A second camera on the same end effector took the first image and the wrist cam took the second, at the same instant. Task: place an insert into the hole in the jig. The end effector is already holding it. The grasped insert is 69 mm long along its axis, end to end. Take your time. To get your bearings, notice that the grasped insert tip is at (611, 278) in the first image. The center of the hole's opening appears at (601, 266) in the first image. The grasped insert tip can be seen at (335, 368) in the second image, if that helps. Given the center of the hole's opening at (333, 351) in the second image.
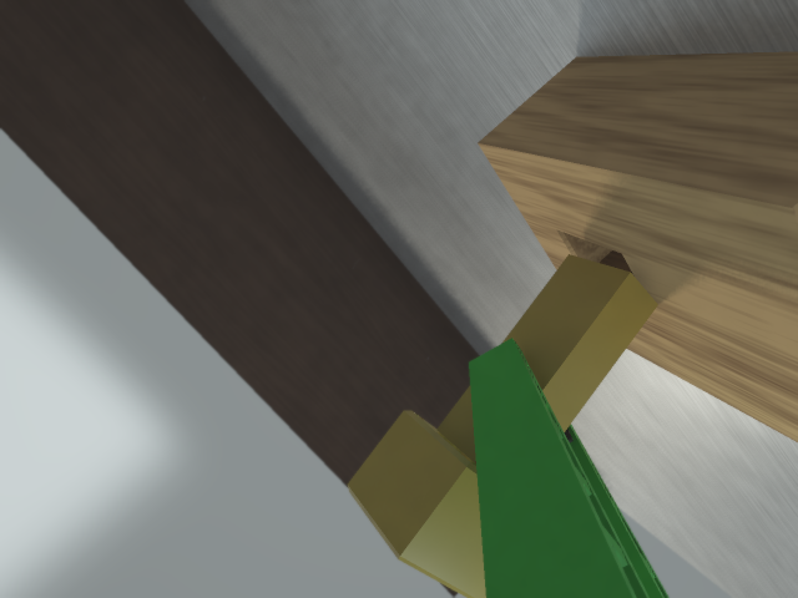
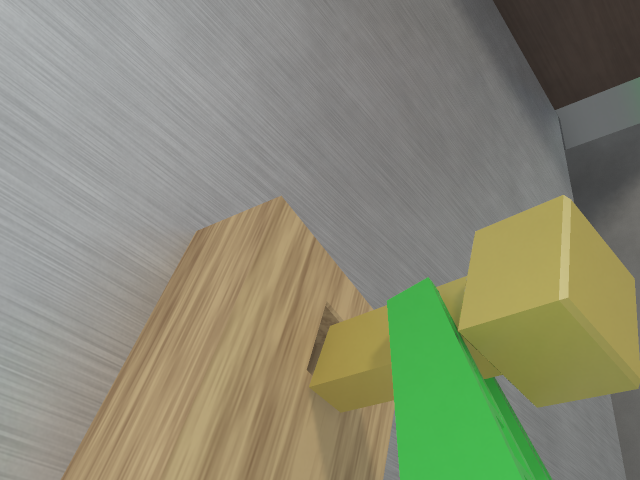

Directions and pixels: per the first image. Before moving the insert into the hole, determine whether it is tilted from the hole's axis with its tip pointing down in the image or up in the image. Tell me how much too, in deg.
up, 10°
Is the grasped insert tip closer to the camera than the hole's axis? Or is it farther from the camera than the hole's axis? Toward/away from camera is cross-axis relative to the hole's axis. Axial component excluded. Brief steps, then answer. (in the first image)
The first image: tip at (611, 278), hole at (601, 266)
The second image: tip at (335, 368), hole at (333, 351)
Let g be the gap along the axis, d the offset away from the first image's camera, and s the offset downward in the first image
s ≈ 3.4 mm
In the first image it looks 0.3 mm out along the axis: 0.94 g + 0.33 d = 0.3
In the second image it looks 4.0 mm across the axis (down is positive): -1.0 d - 0.1 s = 4.0
Solving: g = 1.8 mm, d = -4.3 mm
Answer: closer
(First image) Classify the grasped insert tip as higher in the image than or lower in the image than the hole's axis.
lower
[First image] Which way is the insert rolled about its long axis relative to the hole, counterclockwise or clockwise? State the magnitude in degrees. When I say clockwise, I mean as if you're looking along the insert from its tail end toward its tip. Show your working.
Across its tip, its midline runs from (597, 262) to (625, 293)
Matched to the hole, that would run from (597, 262) to (625, 293)
So it's rolled about 0°
Answer: 0°
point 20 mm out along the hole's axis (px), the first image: (534, 327)
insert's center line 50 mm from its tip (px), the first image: (468, 470)
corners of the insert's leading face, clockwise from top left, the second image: (329, 325), (359, 351), (340, 412), (308, 387)
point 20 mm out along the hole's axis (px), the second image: (401, 335)
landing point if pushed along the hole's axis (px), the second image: (329, 369)
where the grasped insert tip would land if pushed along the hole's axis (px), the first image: (618, 272)
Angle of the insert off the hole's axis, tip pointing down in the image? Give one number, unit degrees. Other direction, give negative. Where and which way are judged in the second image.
3
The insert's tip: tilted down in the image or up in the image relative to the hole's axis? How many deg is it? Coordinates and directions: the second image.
down, 3°
